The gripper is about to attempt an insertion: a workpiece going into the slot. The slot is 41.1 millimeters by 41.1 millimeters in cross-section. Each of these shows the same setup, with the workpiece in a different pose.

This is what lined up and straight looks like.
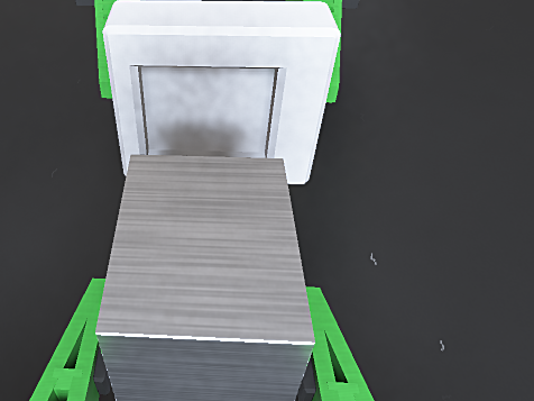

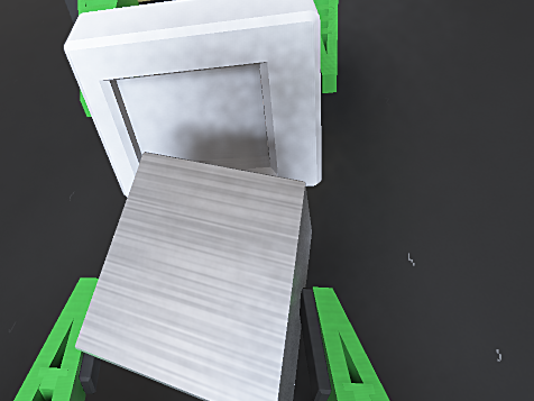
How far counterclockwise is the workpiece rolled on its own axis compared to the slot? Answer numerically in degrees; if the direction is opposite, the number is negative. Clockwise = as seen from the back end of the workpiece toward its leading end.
1.6
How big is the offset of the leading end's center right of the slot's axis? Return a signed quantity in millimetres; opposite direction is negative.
10.2
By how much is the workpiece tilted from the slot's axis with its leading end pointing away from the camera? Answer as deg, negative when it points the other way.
-20.6
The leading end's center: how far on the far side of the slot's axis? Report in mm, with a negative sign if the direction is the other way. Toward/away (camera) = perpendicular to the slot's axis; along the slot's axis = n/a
-1.5
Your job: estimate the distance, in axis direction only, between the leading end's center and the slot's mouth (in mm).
21.8 mm

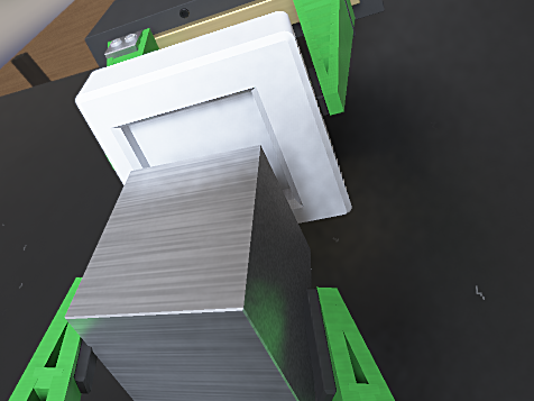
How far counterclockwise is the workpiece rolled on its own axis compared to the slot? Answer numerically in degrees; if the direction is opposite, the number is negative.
2.4
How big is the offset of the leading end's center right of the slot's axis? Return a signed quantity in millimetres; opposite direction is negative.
4.2
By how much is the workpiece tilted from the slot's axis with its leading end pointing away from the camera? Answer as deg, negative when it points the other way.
-3.4
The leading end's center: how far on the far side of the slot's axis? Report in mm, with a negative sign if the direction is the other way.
-2.0
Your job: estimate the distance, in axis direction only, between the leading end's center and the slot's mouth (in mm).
17.0 mm

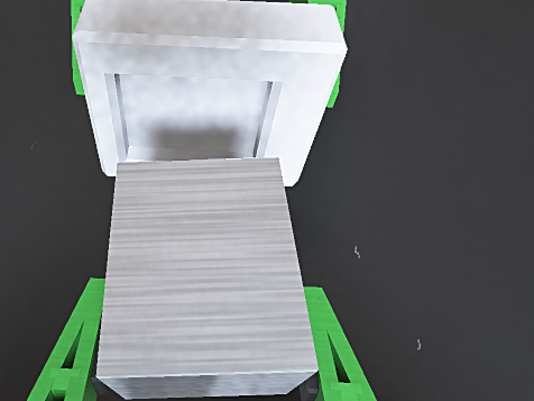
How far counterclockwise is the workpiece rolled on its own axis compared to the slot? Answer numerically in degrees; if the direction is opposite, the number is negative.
2.3
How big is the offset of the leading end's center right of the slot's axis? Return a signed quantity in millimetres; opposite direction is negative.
2.7
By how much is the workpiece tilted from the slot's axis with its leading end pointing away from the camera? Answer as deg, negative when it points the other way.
-2.9
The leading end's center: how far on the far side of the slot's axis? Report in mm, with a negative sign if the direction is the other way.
-0.2
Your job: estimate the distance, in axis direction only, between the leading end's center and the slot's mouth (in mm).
19.4 mm

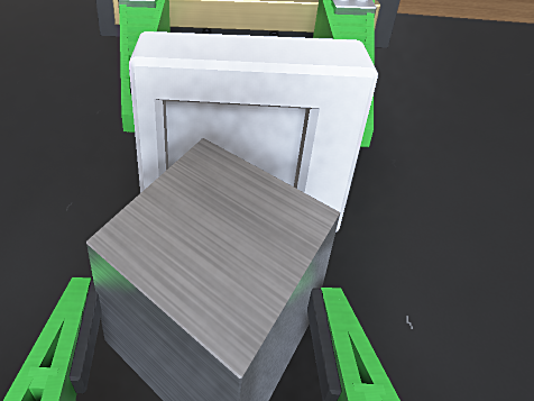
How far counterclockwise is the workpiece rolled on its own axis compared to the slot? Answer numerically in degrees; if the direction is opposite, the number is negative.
0.0
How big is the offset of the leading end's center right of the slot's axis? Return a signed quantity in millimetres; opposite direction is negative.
7.2
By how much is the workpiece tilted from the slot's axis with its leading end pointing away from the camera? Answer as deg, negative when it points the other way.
2.9
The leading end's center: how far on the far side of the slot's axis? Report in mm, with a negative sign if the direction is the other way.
-1.5
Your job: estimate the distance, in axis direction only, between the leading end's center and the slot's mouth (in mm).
21.4 mm

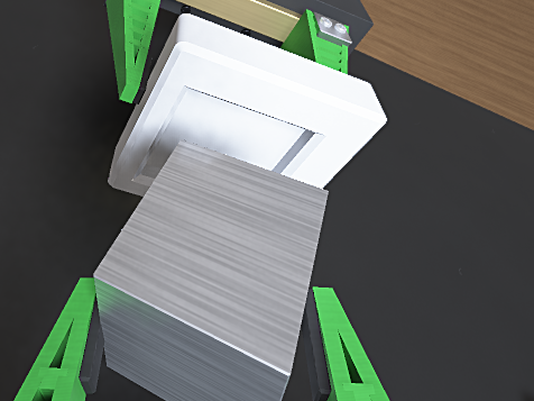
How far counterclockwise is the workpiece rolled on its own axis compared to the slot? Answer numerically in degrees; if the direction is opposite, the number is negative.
21.6
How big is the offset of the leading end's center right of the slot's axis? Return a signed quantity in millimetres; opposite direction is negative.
4.9
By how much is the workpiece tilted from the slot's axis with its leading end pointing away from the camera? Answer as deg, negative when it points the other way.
5.2
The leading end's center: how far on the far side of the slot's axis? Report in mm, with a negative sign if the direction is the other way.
-6.2
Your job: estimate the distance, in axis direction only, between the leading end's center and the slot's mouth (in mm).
22.3 mm

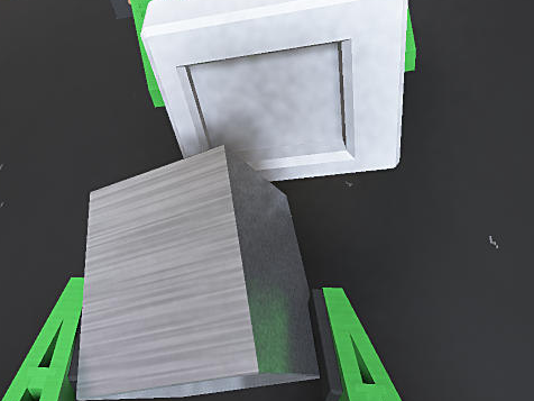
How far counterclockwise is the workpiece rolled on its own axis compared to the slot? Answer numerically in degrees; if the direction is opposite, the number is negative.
18.2
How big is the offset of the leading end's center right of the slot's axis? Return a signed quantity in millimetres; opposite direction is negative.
-21.9
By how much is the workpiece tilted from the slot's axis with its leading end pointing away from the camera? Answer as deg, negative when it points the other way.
-14.9
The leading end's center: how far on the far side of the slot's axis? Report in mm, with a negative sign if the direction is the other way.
3.9
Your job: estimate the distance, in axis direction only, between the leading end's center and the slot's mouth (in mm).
22.1 mm

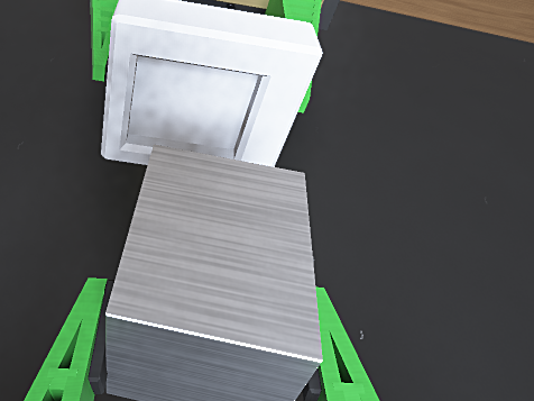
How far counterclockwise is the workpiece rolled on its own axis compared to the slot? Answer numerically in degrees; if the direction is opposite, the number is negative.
3.5
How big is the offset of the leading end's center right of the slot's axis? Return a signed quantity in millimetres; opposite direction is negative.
9.0
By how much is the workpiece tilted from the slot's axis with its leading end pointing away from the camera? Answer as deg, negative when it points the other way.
0.8
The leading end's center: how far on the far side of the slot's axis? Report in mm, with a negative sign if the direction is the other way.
-6.5
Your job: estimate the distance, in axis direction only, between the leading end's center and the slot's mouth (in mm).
38.5 mm
